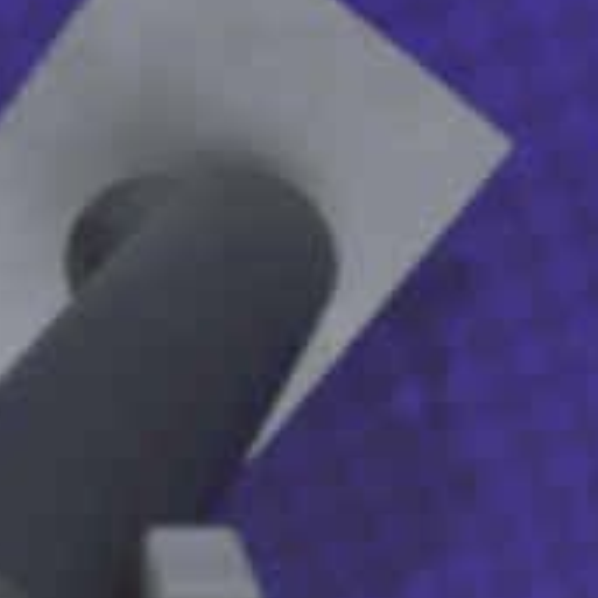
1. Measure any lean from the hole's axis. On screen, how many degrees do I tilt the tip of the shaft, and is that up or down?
7.5°, down

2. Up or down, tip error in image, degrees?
Up 7.5°

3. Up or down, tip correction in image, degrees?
Down 7.5°

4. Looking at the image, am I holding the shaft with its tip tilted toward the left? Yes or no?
No

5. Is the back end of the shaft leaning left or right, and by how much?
Left, 16.8°

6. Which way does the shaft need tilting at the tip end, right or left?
Left

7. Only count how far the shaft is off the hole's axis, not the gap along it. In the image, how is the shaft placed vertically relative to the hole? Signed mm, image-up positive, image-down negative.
+4.2 mm

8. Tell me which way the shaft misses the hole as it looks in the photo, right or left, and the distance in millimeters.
Right, 12.7 millimeters

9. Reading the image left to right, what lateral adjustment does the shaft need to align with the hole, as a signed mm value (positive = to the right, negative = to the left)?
-12.7 mm

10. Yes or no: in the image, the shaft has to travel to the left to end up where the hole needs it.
Yes
